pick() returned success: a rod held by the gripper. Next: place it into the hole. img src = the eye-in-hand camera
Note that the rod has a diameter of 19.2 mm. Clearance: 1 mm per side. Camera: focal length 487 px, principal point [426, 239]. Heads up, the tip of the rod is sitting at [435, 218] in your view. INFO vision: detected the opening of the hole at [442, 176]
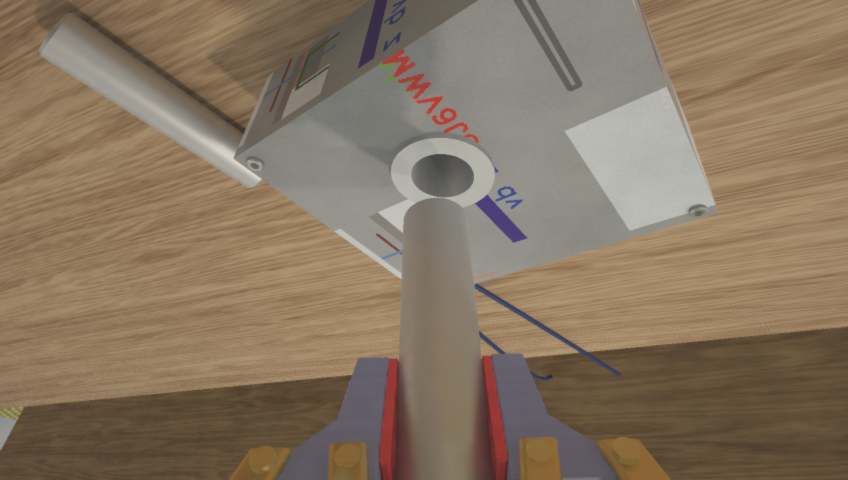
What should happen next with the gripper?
Swing the rod's back end 5° to the left and 9° further from the camera, pivoting on its tip. Move the rod 1.1 mm to the right and 4.9 mm further from the camera. Then guide it straight in.
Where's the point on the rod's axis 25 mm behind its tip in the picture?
[437, 284]
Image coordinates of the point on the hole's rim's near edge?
[444, 154]
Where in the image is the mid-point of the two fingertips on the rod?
[440, 374]
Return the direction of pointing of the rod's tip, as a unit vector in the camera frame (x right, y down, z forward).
[-0.01, -0.72, 0.69]
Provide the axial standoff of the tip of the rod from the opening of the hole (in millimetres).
21.7
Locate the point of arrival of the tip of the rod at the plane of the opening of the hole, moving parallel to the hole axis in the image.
[440, 166]
